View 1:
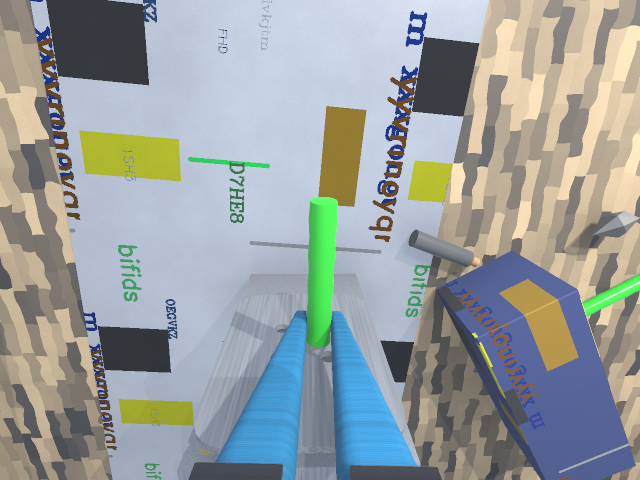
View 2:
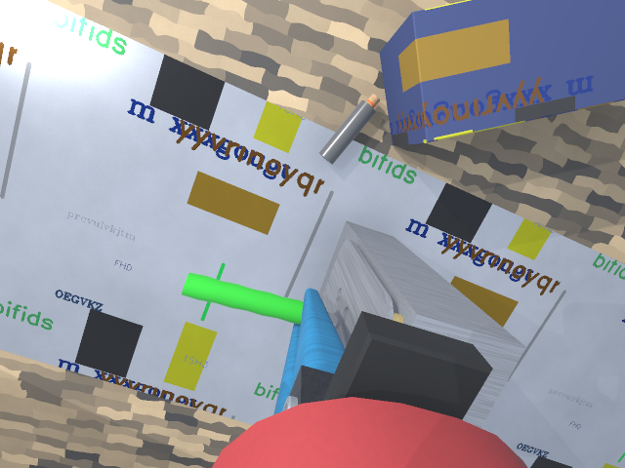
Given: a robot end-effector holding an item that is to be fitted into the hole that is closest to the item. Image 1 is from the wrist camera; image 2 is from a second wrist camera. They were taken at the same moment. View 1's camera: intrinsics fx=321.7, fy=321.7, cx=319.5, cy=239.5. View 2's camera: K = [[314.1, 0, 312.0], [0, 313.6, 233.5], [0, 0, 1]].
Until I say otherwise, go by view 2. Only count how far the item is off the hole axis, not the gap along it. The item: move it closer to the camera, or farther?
Closer

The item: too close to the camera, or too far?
Too far

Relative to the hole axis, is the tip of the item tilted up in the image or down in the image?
up

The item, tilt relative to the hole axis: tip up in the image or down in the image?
up

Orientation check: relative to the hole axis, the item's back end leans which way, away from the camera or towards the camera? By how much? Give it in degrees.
towards, 5°
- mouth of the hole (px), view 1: (327, 356)
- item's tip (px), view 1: (317, 351)
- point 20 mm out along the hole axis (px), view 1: (329, 313)
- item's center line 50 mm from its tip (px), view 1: (322, 238)
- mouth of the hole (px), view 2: (344, 314)
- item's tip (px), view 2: (335, 321)
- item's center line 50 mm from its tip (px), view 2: (220, 292)
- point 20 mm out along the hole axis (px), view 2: (300, 301)
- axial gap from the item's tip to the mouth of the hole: 3 mm
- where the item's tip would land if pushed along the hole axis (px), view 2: (341, 323)
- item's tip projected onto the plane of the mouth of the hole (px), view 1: (317, 357)

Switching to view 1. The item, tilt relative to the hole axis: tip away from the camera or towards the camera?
away
